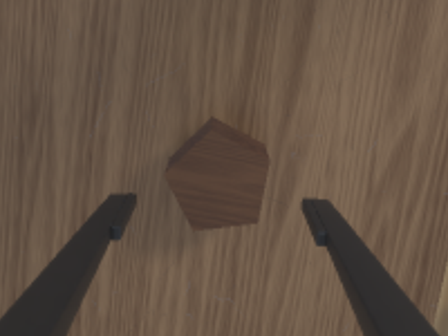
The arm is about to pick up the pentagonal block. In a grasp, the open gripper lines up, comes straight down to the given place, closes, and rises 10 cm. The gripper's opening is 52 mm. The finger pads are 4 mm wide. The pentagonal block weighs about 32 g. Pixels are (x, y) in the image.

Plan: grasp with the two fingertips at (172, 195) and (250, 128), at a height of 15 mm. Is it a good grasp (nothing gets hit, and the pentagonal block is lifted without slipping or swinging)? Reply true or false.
true
